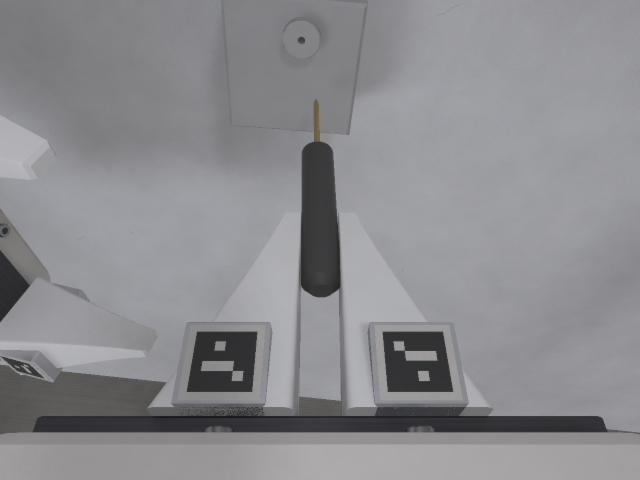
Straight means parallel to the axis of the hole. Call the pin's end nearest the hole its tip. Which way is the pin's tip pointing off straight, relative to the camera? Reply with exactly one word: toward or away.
toward
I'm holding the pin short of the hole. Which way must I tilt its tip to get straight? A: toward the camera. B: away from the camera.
B
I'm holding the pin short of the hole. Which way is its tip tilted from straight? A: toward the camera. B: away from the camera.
A
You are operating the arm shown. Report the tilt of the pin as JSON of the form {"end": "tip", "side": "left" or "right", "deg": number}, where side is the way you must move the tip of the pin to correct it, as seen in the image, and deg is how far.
{"end": "tip", "side": "right", "deg": 3}
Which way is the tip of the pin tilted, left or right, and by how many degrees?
Left, 3 degrees
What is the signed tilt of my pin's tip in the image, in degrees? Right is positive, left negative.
-3°
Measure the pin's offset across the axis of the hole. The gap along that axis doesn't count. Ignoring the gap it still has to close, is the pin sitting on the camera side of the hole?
No
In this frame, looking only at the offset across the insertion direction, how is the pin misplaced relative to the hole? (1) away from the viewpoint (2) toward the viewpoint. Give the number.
1
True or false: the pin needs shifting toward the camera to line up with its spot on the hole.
True
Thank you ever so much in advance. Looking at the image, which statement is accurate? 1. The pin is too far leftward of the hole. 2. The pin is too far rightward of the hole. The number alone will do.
2
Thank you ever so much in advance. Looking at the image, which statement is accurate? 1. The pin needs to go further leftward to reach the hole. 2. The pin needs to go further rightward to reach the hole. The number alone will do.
1
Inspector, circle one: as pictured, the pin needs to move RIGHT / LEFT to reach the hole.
Left
